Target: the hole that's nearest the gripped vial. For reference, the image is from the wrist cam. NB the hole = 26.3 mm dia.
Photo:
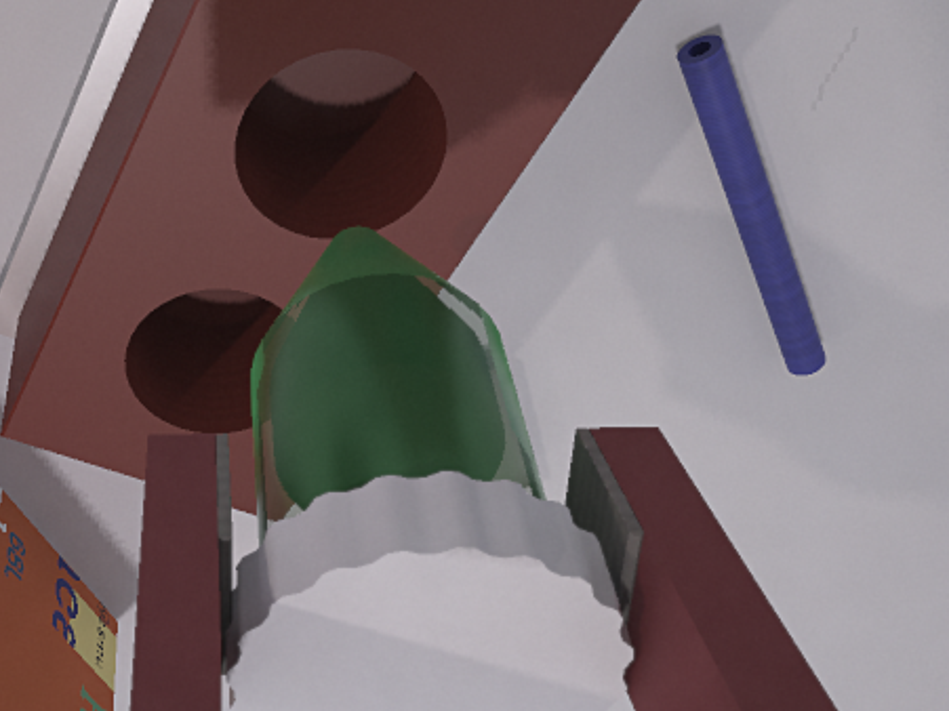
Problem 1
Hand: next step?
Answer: It's lined up and straight, so slide it straight in.
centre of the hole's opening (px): (340, 149)
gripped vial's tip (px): (356, 250)
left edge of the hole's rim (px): (236, 170)
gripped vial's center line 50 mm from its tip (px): (409, 582)
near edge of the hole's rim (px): (324, 52)
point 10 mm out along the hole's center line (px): (346, 192)
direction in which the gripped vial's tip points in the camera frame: [0.02, -0.69, 0.72]
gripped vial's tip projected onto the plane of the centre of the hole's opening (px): (340, 149)
